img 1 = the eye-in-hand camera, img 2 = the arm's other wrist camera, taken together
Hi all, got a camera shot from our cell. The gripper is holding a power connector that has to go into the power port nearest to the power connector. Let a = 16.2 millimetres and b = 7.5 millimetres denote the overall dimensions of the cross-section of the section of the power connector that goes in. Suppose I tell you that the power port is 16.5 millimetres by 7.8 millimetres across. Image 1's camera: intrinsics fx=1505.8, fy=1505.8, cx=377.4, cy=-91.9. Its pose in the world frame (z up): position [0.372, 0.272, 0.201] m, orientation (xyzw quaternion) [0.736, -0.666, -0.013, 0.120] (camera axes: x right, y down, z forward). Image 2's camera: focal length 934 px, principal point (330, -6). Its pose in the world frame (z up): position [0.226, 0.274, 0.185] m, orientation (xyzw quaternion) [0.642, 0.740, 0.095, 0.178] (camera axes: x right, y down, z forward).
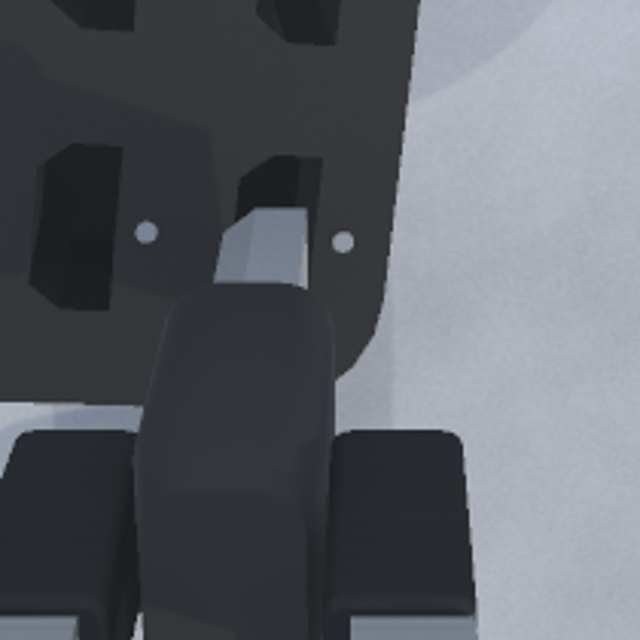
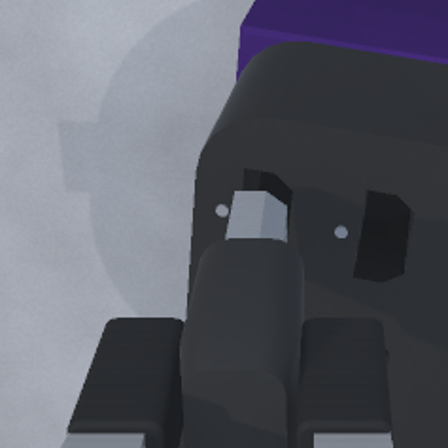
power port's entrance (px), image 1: (273, 237)
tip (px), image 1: (266, 287)
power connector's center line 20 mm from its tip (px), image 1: (248, 422)
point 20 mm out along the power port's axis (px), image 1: (291, 335)
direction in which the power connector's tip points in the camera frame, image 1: [0.00, -0.29, 0.96]
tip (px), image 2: (262, 239)
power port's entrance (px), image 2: (264, 217)
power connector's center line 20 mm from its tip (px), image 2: (250, 324)
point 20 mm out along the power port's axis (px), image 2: (234, 304)
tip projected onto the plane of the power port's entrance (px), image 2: (272, 209)
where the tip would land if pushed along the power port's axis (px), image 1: (261, 252)
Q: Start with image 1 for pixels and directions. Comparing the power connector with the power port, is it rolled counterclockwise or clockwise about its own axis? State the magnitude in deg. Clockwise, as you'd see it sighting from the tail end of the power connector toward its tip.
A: 7 degrees counterclockwise
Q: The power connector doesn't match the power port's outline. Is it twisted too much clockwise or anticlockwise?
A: anticlockwise
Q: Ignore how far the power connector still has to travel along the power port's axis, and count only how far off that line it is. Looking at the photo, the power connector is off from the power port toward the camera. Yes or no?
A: No
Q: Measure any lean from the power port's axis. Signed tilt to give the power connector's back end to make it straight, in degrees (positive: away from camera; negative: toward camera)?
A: -4°
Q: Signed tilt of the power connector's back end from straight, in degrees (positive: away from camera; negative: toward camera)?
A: +4°
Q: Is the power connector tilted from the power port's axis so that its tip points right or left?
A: right
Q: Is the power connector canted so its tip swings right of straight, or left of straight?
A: Right
